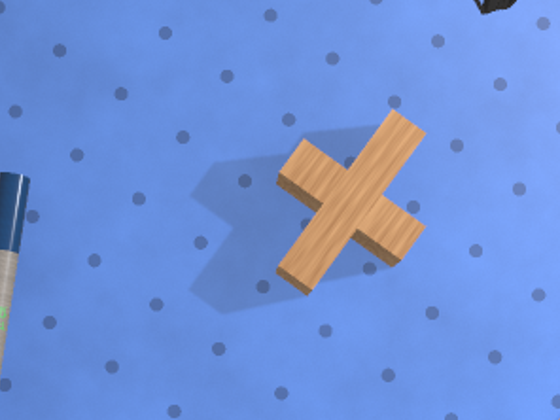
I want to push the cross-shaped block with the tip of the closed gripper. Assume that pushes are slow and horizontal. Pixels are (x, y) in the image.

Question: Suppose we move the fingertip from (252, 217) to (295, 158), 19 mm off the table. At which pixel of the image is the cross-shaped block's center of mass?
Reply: (349, 204)

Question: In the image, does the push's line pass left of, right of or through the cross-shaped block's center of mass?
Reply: Left of it

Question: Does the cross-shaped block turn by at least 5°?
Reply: Yes
